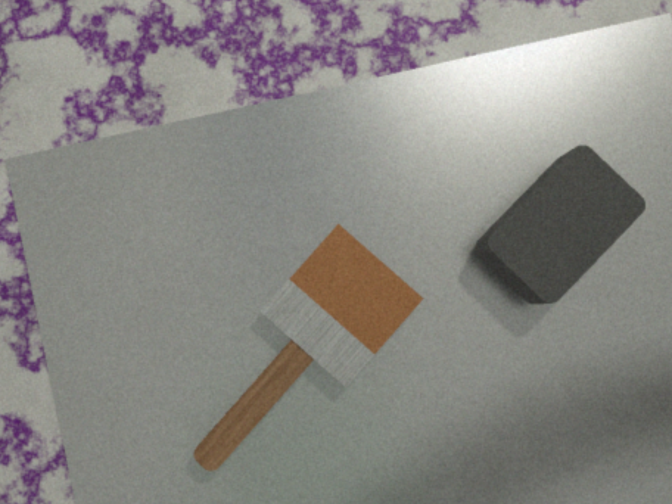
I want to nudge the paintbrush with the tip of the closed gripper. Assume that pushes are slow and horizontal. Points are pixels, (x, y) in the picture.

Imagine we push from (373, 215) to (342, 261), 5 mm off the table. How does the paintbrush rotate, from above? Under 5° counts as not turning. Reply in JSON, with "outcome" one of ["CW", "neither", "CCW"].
{"outcome": "neither"}
